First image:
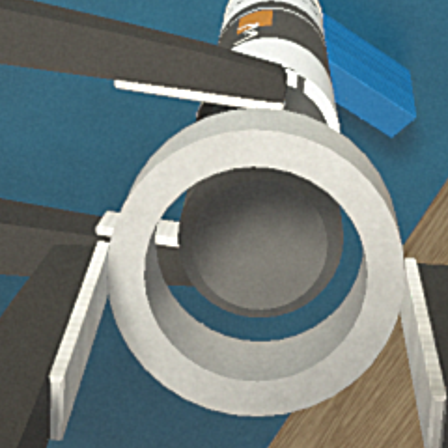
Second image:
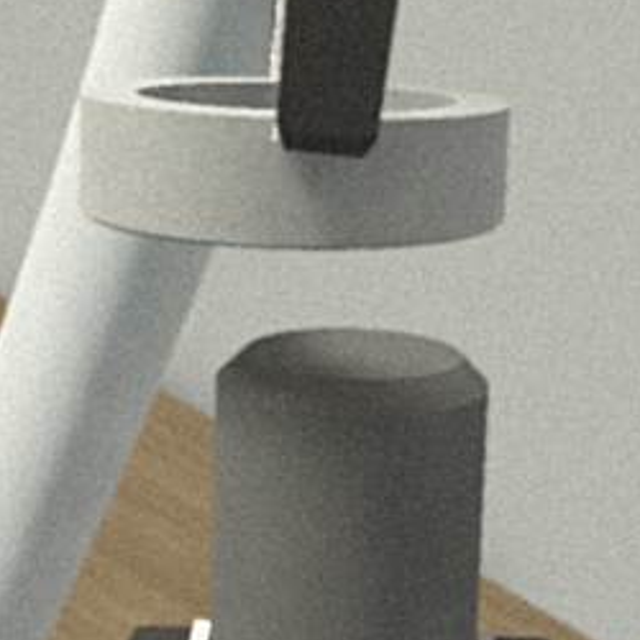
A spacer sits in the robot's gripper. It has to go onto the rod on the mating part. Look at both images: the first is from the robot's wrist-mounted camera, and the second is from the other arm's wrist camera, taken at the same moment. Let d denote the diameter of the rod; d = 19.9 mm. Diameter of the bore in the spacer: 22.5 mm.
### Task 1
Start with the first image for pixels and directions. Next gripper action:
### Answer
Move the spacer 4.6 mm away from the camera. Then slide it straight on.
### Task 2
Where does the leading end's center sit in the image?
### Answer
[259, 242]
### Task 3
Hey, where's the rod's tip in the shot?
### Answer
[260, 245]
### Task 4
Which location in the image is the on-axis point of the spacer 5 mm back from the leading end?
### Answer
[257, 261]
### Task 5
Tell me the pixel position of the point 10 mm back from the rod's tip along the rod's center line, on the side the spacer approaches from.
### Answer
[257, 282]
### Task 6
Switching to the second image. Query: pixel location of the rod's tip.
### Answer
[353, 351]
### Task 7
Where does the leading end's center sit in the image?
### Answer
[293, 210]
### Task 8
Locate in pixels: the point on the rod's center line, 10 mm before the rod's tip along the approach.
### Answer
[358, 215]
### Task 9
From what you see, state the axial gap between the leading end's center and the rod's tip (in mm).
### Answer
10.2 mm
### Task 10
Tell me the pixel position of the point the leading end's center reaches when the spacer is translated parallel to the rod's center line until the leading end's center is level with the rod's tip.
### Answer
[289, 350]
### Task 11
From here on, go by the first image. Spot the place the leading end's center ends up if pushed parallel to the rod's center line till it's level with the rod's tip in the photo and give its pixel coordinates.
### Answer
[261, 207]
